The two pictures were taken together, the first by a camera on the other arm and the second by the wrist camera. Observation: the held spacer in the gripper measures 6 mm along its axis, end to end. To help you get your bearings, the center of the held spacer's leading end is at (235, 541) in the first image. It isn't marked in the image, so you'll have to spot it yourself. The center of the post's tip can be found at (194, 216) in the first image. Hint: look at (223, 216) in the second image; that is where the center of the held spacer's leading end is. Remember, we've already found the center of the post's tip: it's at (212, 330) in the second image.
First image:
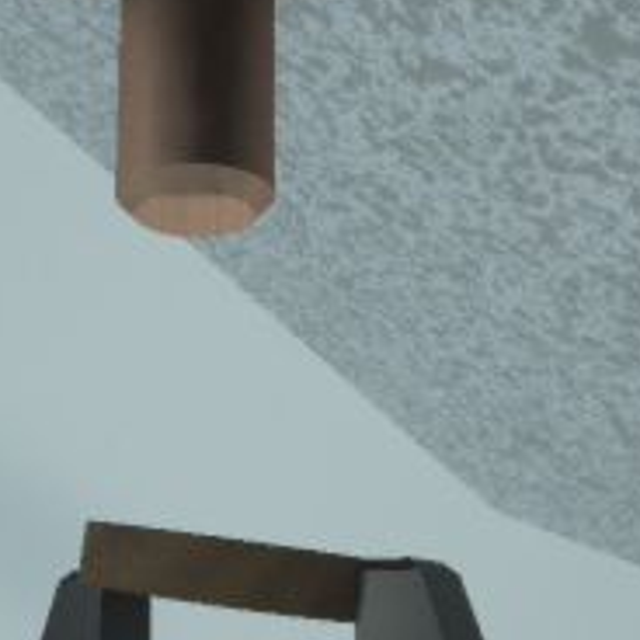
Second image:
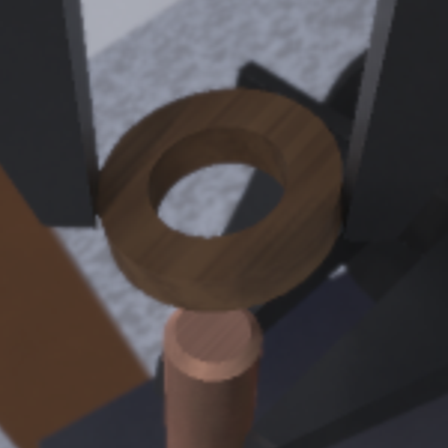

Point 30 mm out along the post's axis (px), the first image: (190, 513)
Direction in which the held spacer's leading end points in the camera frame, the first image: [0.14, -0.98, 0.12]
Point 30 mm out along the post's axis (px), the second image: (217, 189)
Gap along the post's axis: 32.1 mm
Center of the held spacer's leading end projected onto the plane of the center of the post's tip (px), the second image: (216, 364)
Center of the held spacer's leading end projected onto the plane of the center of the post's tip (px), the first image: (237, 233)
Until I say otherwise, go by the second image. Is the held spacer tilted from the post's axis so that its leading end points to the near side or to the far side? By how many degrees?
Near side, 1°
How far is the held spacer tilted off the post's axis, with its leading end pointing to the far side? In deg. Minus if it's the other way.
-1
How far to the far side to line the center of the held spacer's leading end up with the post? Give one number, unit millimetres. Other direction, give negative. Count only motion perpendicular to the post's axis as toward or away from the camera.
6.4
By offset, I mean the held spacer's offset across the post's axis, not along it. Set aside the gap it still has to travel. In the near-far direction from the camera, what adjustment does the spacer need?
Move it farther from the camera.
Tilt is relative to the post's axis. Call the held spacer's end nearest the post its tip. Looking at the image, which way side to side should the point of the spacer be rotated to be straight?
Left
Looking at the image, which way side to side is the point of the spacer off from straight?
Right
